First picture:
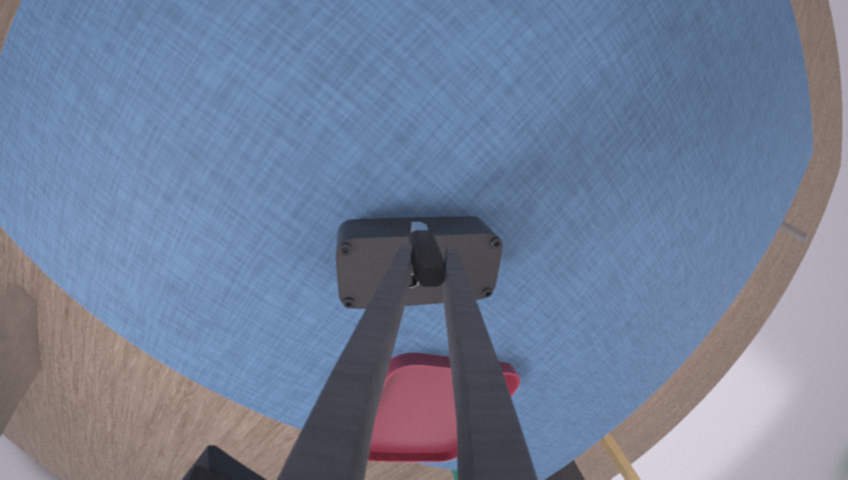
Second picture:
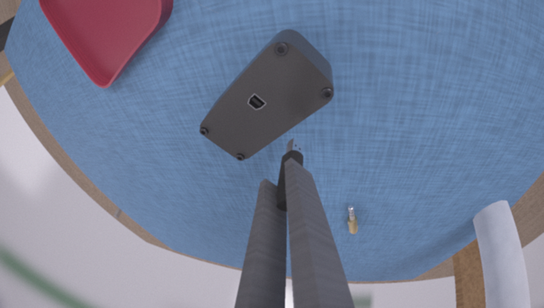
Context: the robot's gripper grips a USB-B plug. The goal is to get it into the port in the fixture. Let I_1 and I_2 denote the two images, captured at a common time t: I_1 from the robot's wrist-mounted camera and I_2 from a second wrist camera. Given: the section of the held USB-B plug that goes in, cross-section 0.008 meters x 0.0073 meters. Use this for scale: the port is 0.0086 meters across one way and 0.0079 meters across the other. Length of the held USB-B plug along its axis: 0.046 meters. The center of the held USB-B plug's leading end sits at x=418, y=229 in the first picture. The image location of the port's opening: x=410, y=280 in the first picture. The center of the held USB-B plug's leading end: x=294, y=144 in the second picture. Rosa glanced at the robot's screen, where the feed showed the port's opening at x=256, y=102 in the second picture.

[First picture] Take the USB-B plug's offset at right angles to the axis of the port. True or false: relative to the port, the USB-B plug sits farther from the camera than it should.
False
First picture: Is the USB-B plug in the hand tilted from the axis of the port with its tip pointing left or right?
Right
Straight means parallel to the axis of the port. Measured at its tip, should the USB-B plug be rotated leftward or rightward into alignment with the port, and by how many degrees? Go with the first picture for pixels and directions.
Leftward, 5°
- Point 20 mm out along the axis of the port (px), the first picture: x=417, y=301
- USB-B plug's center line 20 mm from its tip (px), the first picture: x=423, y=247
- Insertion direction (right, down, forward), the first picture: [-0.21, -0.42, 0.88]
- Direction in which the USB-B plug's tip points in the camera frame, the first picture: [-0.12, -0.43, 0.90]
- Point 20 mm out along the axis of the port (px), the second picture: x=246, y=123
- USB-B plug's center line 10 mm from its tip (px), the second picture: x=292, y=155
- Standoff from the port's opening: 6.5 mm
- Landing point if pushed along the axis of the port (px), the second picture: x=295, y=137
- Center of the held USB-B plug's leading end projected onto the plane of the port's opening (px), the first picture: x=416, y=224
